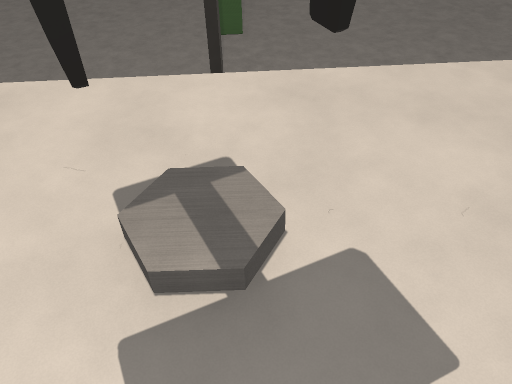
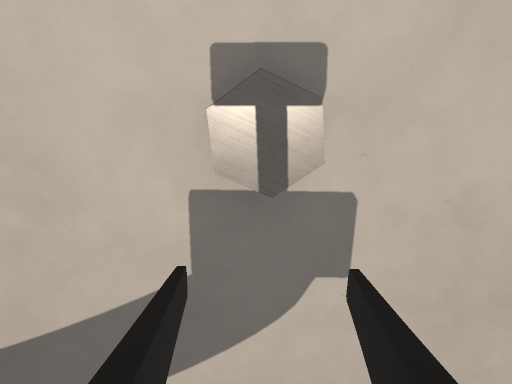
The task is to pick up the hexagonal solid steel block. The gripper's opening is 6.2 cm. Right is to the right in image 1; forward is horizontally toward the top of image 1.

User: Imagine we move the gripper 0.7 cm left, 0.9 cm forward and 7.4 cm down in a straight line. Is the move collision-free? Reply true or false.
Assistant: true
